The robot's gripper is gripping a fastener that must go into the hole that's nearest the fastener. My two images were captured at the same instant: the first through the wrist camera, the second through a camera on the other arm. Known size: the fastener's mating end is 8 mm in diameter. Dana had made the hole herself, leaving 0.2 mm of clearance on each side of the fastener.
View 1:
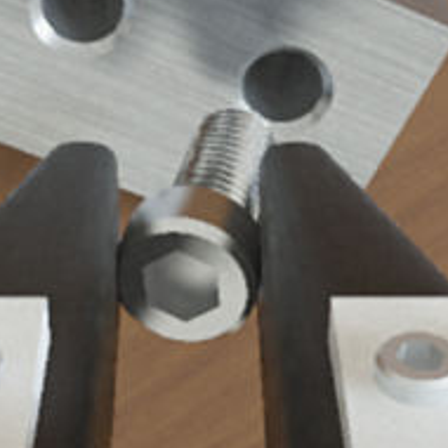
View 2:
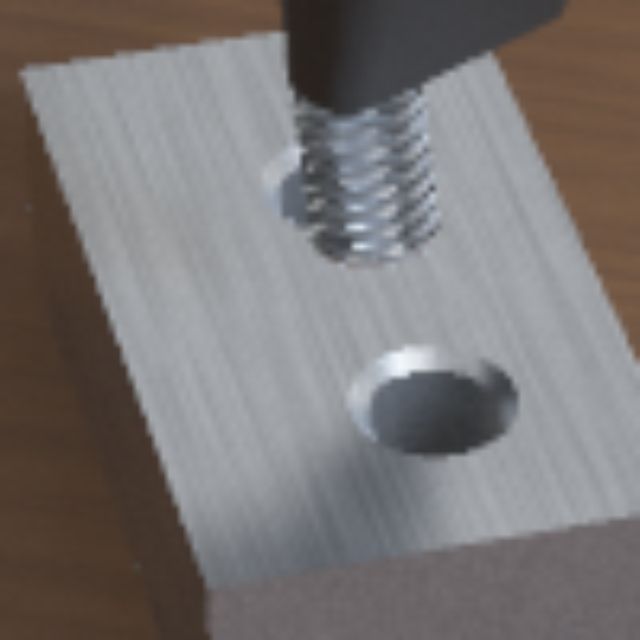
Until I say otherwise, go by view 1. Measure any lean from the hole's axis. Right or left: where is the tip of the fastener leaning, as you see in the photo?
right

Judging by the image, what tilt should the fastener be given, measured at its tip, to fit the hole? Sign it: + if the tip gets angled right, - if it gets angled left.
-11°

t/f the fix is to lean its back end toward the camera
false

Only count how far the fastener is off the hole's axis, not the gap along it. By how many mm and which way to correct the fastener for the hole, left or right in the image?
5.1 mm right

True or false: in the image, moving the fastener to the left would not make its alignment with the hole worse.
False

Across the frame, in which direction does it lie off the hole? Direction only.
left
